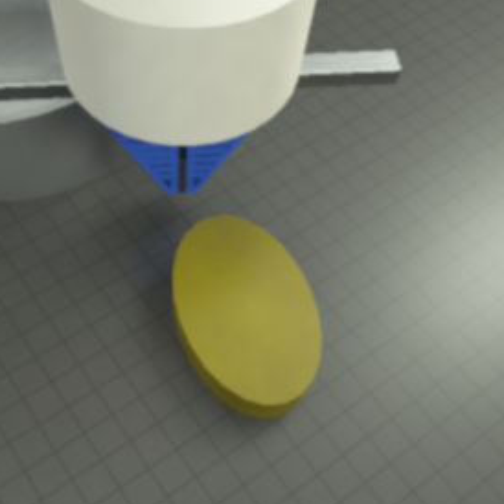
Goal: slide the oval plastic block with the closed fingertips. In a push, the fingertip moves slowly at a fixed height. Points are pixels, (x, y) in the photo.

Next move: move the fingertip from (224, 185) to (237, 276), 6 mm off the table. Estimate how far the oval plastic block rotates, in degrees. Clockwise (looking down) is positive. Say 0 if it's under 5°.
0
